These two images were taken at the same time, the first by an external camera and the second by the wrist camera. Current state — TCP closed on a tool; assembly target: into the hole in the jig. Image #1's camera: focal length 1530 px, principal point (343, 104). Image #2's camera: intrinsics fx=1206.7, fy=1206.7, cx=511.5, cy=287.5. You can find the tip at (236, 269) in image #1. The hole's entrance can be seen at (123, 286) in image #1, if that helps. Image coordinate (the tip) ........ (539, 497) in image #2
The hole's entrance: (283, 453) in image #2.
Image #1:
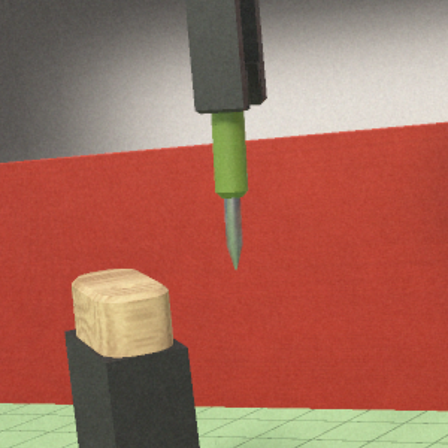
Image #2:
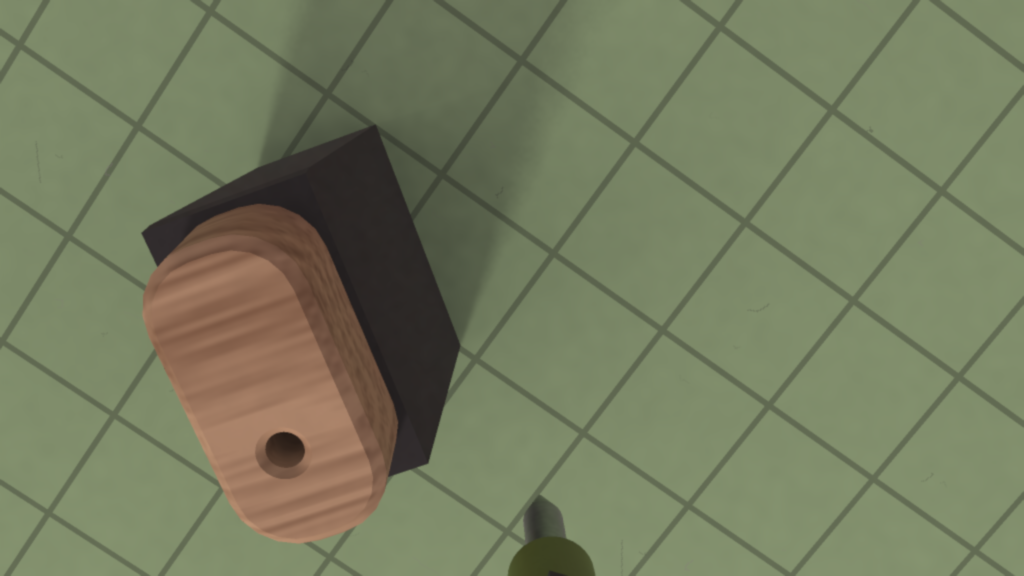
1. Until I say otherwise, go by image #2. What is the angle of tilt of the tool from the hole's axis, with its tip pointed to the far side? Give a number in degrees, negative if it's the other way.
6

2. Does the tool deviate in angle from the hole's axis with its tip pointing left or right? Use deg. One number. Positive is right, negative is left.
-1

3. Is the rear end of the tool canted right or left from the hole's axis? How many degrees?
1° right
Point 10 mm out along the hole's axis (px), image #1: (120, 256)
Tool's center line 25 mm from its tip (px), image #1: (231, 192)
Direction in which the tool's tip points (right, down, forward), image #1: [0.05, 1.00, 0.01]
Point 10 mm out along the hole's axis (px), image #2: (270, 485)
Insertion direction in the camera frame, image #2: [0.00, -0.30, 0.95]
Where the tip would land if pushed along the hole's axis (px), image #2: (539, 487)
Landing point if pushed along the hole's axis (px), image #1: (236, 278)

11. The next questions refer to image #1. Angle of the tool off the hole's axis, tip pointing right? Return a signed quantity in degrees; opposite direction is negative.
-2

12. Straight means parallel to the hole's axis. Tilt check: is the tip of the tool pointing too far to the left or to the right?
left
